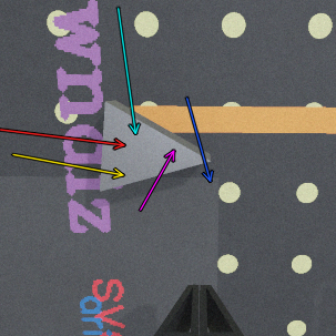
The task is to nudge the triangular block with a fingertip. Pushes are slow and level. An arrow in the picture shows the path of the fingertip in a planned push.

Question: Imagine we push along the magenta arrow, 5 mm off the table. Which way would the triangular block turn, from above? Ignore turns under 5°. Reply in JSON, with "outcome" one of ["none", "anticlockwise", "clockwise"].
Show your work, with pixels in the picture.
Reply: The push goes from (140, 210) to (173, 151).
In the picture, it goes mostly up.
The center of mass is at (142, 149).
The push's line passes right of the center of mass.
Pushing up, right of the center of mass, turns it counterclockwise.
Answer: {"outcome": "anticlockwise"}
